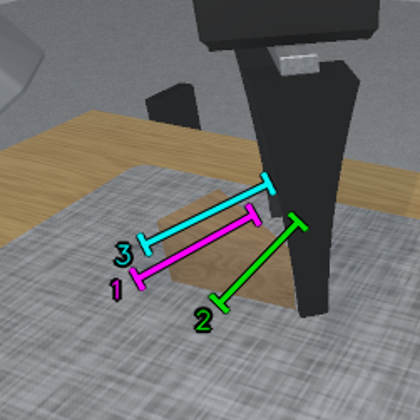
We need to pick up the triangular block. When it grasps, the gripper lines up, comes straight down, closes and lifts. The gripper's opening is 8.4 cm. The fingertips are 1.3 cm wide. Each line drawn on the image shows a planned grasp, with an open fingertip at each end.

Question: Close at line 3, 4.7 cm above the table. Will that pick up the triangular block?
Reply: No.
